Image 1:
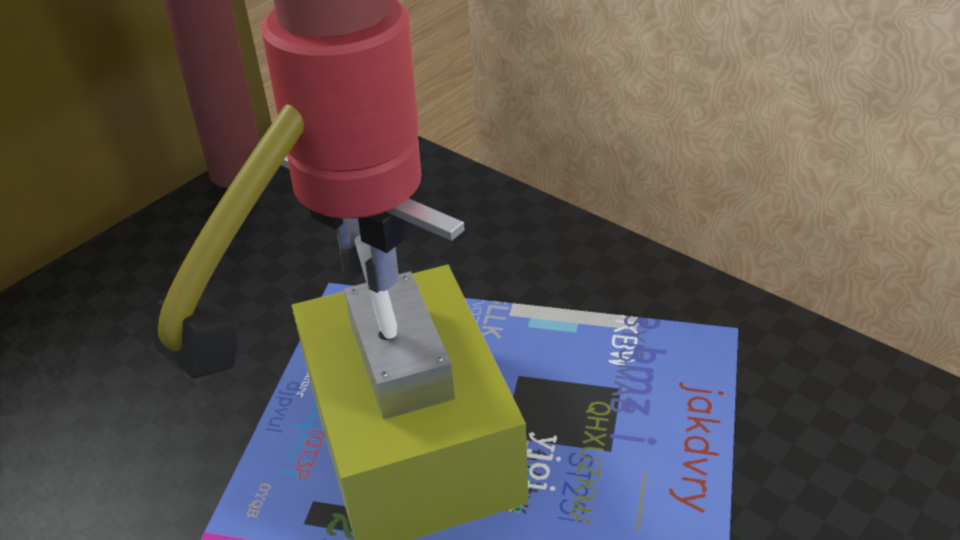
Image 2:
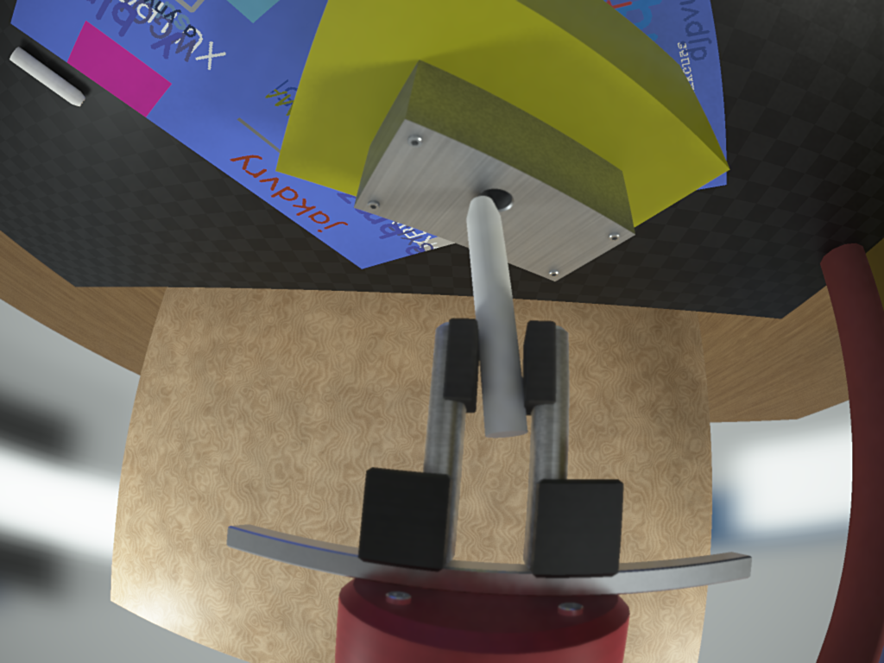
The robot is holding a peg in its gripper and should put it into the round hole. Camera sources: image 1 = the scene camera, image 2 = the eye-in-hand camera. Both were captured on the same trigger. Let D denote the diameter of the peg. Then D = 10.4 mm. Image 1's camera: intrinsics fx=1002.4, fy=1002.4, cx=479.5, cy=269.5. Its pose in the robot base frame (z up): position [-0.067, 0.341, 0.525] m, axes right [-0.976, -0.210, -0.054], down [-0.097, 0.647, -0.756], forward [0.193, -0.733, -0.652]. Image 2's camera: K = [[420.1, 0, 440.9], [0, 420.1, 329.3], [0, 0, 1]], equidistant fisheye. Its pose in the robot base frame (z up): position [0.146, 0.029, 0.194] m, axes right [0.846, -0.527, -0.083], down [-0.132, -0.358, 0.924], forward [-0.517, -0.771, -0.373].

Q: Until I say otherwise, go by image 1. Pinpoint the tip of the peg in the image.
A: x=390, y=334
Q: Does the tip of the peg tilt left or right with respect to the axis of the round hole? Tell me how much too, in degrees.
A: Right, 5°
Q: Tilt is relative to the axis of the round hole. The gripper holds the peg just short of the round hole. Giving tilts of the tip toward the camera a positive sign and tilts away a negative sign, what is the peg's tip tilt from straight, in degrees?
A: +5°
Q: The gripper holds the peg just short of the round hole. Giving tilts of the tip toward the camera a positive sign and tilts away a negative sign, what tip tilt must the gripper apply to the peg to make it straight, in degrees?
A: -5°
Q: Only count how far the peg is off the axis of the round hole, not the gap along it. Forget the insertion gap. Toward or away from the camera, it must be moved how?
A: Away from the camera
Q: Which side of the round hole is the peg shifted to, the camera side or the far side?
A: The camera side, 4.0 mm.
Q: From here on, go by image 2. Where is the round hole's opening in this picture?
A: x=495, y=200
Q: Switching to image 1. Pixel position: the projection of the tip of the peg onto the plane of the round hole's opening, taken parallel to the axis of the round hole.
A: x=390, y=337
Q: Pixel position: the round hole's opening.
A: x=387, y=333
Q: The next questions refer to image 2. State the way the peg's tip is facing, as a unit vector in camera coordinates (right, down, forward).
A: [-0.05, -0.92, 0.39]
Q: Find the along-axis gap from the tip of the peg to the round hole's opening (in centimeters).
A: 0.22 cm
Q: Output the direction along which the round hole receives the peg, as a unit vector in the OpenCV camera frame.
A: [0.08, -0.92, 0.37]
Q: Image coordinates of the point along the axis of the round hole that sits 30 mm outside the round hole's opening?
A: x=493, y=283
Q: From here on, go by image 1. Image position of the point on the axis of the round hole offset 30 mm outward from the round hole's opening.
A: x=381, y=296
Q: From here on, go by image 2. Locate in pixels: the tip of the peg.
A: x=481, y=203
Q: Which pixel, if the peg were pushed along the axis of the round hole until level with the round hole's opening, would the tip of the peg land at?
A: x=481, y=197
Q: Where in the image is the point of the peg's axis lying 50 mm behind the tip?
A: x=499, y=356
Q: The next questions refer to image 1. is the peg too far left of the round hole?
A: no
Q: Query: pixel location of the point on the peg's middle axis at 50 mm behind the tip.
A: x=371, y=267
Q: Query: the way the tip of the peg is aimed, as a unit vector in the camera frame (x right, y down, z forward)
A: [0.16, 0.79, 0.59]
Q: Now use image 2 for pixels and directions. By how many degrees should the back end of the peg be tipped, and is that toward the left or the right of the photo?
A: 7°, toward the left.
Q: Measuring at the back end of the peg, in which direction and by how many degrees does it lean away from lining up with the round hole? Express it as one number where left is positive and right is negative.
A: -7°
